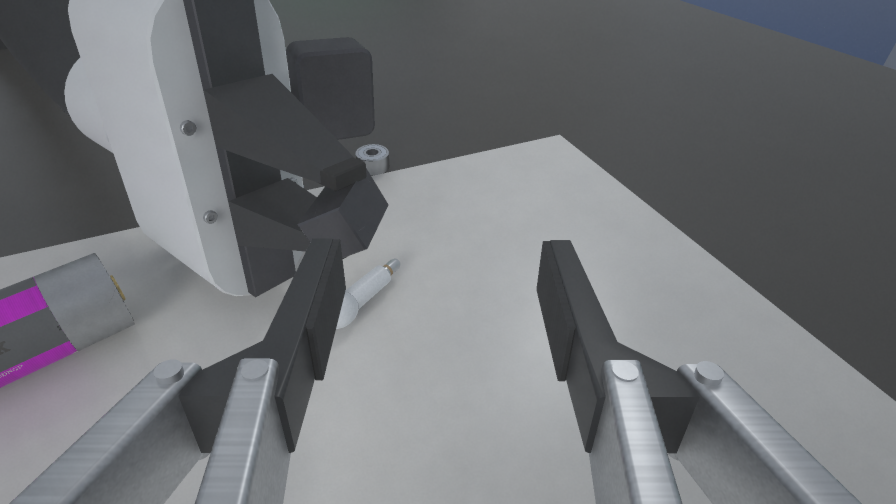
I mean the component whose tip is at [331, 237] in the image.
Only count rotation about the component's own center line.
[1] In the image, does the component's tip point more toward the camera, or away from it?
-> toward
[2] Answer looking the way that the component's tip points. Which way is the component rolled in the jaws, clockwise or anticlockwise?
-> clockwise
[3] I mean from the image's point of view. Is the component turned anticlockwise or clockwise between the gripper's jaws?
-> anticlockwise
